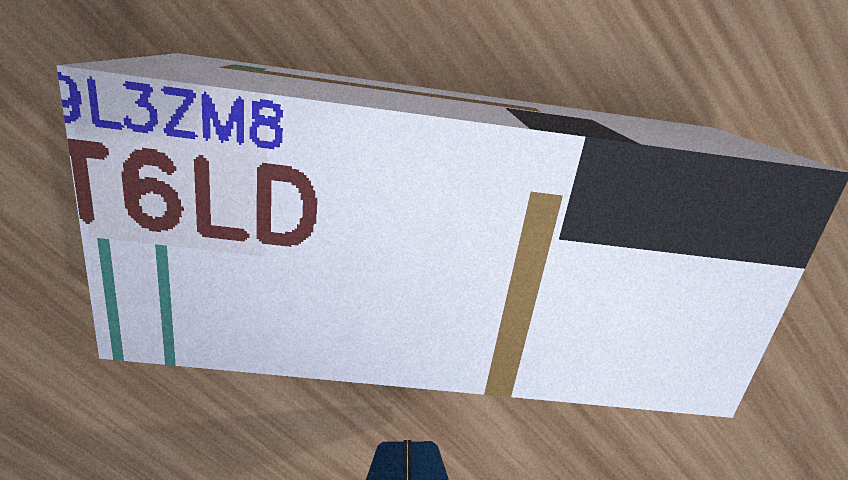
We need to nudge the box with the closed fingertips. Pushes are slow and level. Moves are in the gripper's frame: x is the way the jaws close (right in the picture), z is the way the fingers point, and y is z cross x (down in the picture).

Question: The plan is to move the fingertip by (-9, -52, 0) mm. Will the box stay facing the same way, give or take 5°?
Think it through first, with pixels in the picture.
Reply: The push goes from (407, 448) to (363, 248).
In the picture, it goes mostly up.
The center of mass is at (444, 228). Projected to the push's height, it's at (443, 221).
The push's line passes left of the center of mass.
Pushing up, left of the center of mass, turns it clockwise.
Answer: No.

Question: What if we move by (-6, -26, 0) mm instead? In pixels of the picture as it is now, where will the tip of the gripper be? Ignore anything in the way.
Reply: (379, 355)

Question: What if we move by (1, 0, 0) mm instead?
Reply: (410, 448)

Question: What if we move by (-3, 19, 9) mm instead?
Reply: (395, 475)
